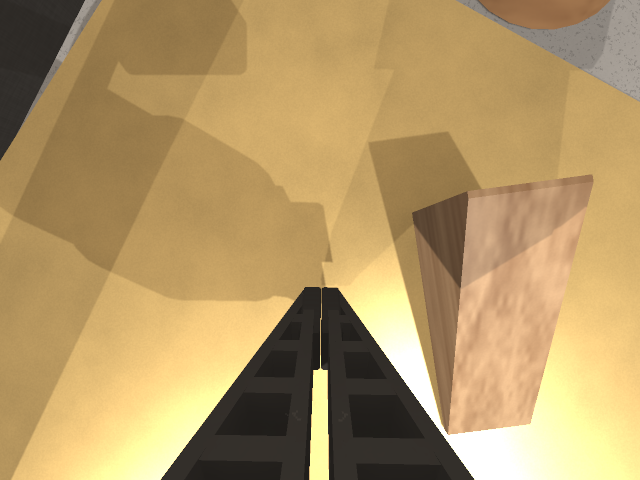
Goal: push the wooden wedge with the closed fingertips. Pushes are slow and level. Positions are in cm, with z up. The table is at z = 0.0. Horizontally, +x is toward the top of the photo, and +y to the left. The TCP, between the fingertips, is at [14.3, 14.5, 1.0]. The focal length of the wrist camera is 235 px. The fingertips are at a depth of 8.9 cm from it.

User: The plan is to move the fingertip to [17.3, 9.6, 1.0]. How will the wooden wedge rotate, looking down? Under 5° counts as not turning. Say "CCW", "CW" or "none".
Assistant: CW

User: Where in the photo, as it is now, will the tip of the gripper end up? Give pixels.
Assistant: [449, 225]

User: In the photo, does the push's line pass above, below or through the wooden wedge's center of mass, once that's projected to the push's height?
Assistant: Above it
